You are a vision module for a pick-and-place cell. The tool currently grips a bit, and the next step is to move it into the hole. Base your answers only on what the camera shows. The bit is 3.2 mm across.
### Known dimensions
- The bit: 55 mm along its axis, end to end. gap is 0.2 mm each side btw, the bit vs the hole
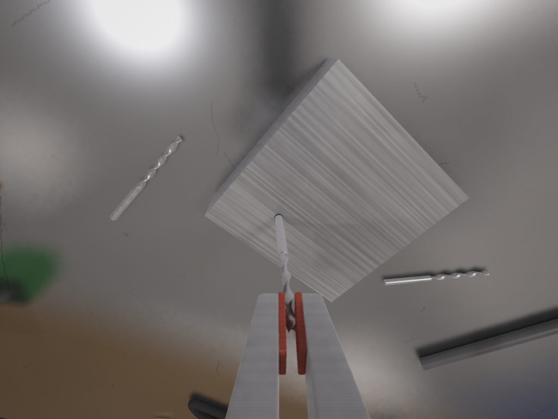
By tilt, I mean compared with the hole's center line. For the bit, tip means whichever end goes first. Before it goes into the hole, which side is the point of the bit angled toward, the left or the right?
It's angled toward the left.
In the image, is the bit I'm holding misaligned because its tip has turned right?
No
